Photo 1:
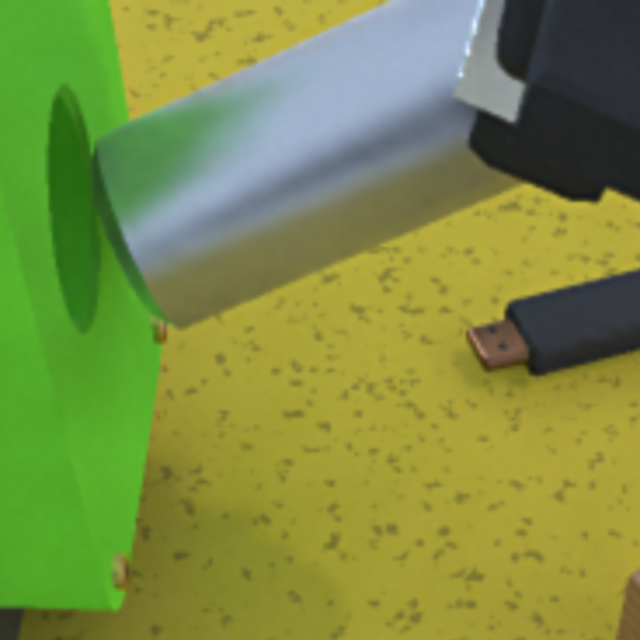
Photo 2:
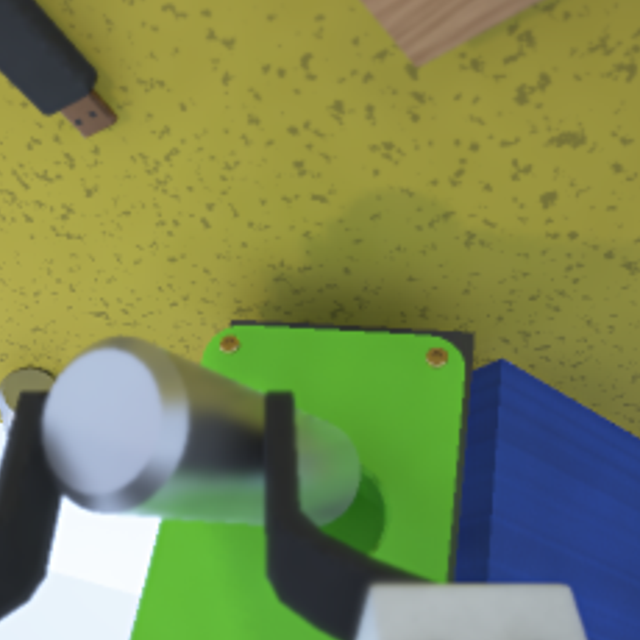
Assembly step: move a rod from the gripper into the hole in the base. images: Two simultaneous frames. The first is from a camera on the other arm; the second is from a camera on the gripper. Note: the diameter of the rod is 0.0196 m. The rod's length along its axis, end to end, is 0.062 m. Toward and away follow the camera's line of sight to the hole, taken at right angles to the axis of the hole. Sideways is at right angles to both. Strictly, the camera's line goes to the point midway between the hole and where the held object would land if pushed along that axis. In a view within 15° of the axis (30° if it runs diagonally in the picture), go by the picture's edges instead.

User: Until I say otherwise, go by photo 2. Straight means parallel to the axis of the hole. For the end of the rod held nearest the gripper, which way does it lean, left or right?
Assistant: left
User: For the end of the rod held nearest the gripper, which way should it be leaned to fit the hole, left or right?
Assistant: right
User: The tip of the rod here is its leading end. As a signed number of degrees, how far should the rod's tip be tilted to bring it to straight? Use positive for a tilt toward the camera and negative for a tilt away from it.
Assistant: +13°
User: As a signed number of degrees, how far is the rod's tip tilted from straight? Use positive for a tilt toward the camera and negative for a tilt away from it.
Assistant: -13°
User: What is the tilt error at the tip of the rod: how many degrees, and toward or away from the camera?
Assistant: 13° away from the camera
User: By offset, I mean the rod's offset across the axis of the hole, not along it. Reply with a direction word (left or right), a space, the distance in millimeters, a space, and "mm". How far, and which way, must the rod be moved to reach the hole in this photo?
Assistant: right 1 mm
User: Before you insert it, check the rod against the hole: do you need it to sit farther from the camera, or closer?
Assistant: Closer
